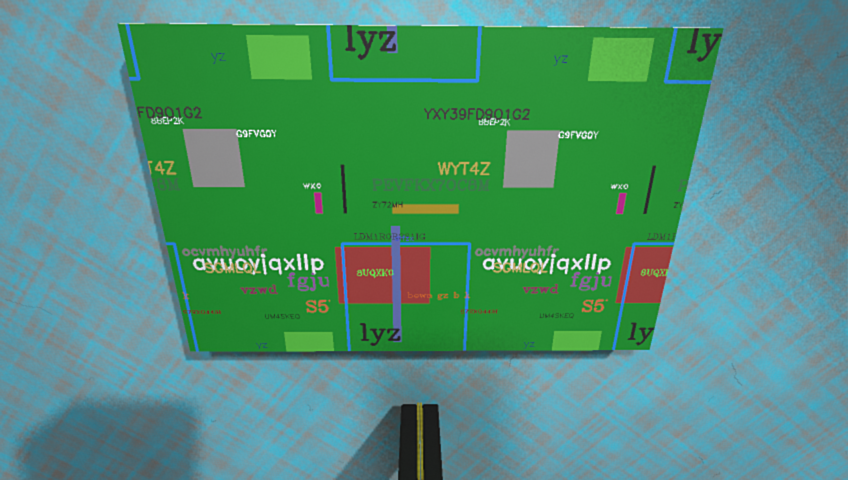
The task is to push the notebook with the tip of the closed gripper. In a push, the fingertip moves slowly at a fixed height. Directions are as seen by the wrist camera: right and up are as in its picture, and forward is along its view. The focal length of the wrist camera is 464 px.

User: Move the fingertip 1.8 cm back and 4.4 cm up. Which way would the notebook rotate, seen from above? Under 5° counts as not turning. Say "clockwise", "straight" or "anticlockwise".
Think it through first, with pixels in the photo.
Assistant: The push goes from (419, 417) to (420, 285).
In the photo, it goes mostly up.
The center of mass is at (422, 203).
The push's line passes through the center of mass.
Pushing up, through the center of mass, slides it with almost no turn.
Answer: straight
